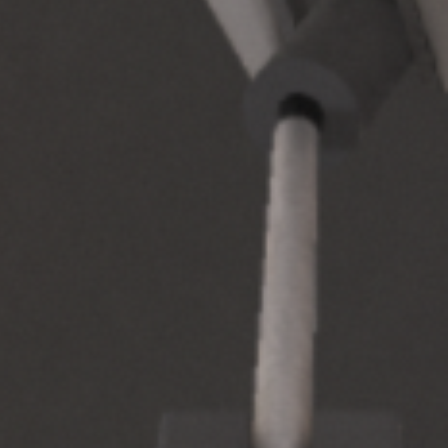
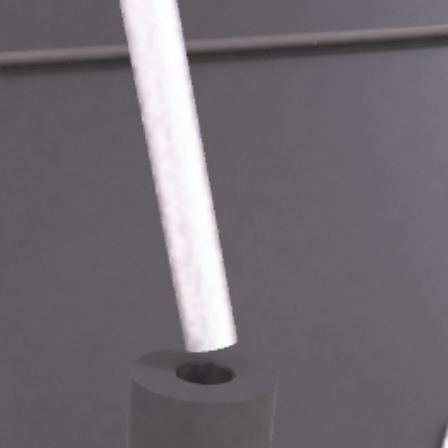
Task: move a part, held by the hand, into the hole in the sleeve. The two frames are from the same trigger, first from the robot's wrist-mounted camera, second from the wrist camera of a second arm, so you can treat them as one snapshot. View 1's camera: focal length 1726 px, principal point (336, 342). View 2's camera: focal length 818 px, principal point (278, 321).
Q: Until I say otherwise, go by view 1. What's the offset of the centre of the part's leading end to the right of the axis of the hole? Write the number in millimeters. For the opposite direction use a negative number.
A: 0.1

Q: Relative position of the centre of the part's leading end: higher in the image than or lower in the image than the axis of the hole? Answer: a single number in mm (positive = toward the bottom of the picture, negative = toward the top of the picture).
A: 1.6

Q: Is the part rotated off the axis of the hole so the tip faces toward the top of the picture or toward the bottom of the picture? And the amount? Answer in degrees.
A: Up, 1.3°

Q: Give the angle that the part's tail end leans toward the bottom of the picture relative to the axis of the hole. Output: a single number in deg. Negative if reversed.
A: 1.3

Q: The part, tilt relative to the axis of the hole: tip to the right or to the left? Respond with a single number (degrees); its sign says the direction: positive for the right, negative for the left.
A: -16.2
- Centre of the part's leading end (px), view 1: (296, 136)
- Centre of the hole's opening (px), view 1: (301, 116)
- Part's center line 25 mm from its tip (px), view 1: (291, 237)
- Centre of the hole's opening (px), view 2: (204, 372)
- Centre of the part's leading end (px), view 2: (211, 344)
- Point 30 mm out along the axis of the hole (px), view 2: (229, 57)
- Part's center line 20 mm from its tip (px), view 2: (174, 143)
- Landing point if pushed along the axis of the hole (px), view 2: (209, 367)
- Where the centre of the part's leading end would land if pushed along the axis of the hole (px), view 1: (302, 128)
